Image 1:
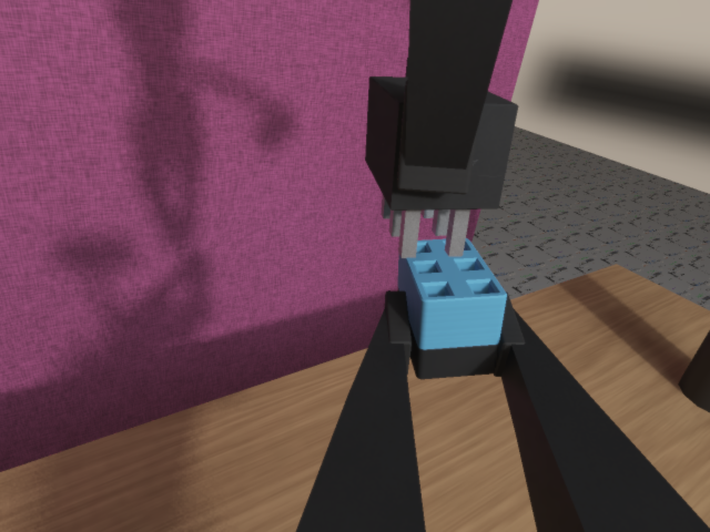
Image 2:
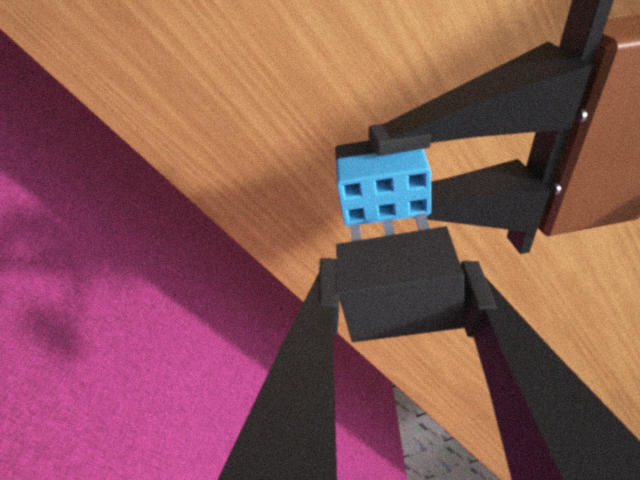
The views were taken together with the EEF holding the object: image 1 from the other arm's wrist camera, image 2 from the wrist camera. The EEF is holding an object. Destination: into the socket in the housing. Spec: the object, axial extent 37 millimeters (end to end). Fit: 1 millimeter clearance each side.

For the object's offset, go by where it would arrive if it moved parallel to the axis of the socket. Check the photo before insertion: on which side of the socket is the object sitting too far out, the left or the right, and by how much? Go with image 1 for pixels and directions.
The left, 8.7 mm
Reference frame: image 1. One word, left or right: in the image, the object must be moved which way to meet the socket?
right
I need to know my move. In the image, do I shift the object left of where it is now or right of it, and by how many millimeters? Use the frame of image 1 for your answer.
Right of it, 8.7 mm
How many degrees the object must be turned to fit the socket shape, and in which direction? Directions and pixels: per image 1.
2° clockwise
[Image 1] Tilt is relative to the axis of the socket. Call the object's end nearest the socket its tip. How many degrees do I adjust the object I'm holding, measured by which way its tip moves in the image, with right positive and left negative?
3°
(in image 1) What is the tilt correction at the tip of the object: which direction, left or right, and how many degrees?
Right, 3°
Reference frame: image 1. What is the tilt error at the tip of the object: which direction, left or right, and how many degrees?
Left, 3°
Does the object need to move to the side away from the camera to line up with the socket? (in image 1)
Yes
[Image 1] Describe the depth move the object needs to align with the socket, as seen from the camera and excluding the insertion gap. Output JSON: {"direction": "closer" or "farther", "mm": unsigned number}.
{"direction": "farther", "mm": 2.2}
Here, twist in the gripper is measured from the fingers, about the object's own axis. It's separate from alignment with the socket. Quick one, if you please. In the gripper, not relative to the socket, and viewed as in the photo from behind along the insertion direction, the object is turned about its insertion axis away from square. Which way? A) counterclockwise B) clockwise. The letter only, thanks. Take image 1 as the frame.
A
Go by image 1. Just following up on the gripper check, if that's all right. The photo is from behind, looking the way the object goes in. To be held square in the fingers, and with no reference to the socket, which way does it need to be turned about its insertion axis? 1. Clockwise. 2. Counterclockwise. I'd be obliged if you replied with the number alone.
1
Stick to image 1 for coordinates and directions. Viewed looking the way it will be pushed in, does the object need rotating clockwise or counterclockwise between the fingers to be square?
clockwise
